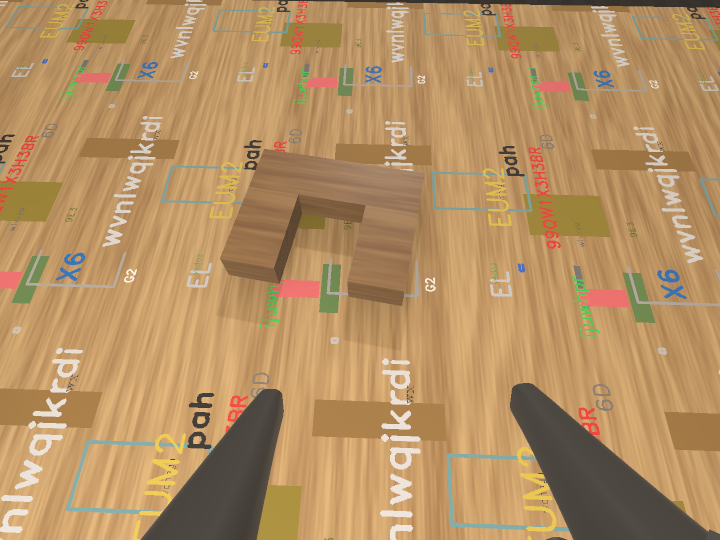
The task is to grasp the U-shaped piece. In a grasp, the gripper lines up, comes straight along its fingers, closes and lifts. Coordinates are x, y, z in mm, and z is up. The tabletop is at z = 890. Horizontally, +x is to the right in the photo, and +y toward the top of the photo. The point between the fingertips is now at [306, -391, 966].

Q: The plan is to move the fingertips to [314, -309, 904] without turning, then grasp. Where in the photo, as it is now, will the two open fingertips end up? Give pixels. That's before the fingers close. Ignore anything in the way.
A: [333, 256] and [462, 253]

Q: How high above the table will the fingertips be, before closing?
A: 14 mm

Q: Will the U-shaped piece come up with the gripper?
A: Yes.

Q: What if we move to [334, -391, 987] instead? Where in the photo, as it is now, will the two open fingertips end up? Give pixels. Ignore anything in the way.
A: [392, 383] and [658, 376]

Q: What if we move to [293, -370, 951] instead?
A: [256, 348] and [447, 344]

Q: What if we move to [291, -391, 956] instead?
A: [240, 410] and [452, 405]

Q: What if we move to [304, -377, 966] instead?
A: [280, 352] and [496, 347]

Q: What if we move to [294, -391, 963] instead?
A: [242, 405] and [465, 399]

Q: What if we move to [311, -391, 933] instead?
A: [314, 424] and [498, 420]

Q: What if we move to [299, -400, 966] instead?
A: [255, 436] and [491, 430]
